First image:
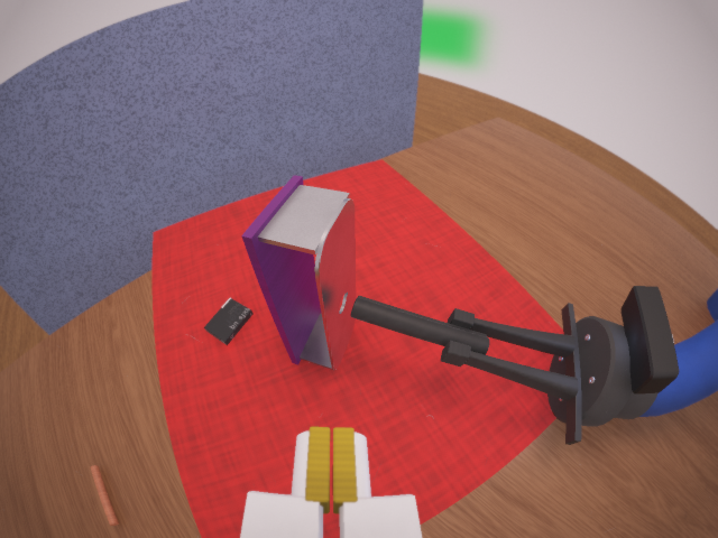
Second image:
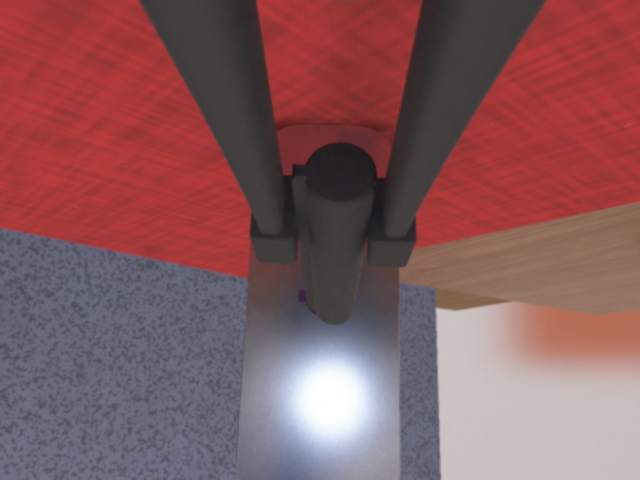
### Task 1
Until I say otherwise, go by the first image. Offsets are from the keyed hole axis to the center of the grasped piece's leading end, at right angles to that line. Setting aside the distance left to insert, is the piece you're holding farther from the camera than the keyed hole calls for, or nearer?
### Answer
Nearer
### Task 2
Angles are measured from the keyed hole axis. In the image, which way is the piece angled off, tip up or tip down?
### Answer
Tip up
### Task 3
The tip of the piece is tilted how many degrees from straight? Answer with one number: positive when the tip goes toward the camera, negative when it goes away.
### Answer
+5°
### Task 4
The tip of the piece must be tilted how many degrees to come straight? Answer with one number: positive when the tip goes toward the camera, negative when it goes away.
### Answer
-5°
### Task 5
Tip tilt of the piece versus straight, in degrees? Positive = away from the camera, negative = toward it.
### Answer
-5°
